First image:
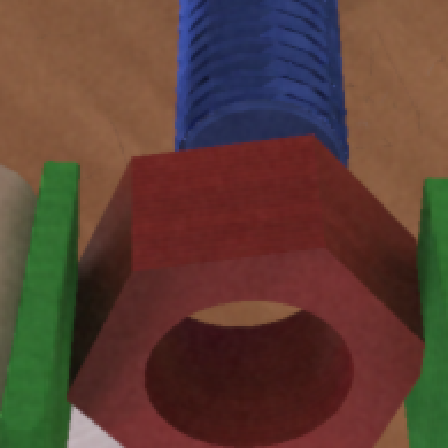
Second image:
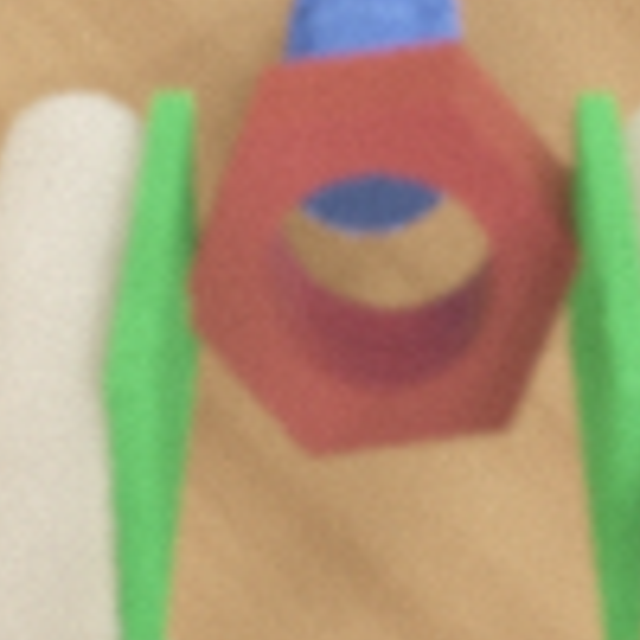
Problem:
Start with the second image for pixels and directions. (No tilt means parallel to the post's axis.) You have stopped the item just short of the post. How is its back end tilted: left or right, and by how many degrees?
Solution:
Left, 2°
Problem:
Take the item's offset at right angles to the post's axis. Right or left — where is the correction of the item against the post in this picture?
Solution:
Left
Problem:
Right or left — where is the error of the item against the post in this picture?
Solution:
Right
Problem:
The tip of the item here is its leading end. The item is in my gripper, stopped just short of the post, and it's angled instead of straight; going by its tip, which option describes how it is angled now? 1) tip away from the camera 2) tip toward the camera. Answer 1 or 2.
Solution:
1
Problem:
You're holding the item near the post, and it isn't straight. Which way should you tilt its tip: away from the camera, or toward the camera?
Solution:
toward
